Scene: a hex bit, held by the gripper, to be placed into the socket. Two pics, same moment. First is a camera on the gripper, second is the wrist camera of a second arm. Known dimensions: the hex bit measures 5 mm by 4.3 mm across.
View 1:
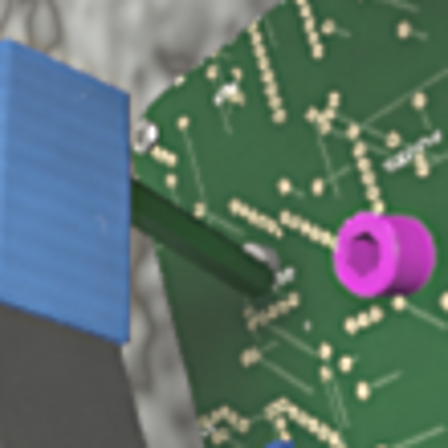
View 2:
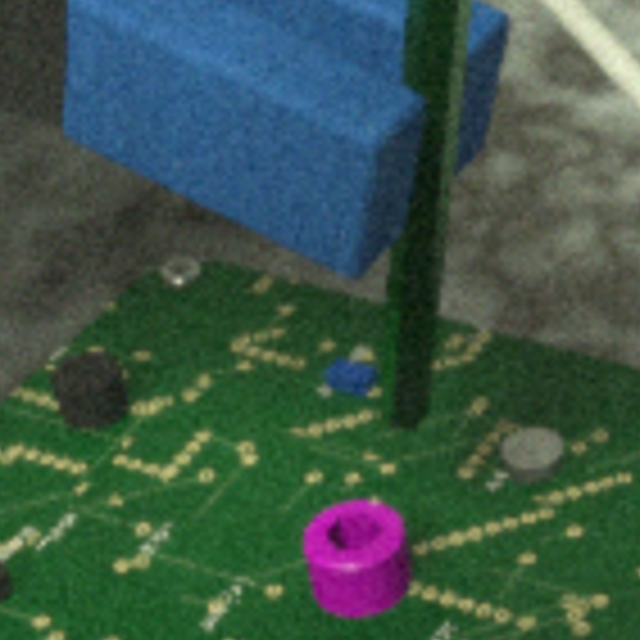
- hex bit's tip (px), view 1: (261, 282)
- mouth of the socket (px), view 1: (363, 254)
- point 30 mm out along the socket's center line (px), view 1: (180, 239)
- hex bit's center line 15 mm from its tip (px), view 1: (183, 233)
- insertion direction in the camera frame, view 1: [0.76, 0.09, 0.64]
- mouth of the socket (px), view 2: (353, 532)
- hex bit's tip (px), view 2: (402, 414)
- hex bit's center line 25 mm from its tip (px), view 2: (415, 270)
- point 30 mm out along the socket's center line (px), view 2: (310, 294)
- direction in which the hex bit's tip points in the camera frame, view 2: [-0.21, 0.56, 0.80]
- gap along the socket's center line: 7 mm
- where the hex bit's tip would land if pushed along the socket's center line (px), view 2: (410, 468)
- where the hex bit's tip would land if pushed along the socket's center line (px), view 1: (302, 284)
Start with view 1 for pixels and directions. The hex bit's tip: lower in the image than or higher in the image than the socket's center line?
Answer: lower
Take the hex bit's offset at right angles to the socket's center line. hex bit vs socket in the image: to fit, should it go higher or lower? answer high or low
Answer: high
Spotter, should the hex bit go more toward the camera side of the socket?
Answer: Yes
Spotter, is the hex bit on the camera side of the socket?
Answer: No
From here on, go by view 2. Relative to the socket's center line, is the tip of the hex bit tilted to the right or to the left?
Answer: left
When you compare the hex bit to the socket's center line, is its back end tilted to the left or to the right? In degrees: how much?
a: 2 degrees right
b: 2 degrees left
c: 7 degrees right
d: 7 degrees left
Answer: c
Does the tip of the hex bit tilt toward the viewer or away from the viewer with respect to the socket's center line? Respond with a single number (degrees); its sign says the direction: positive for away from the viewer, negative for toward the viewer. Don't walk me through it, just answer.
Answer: +19
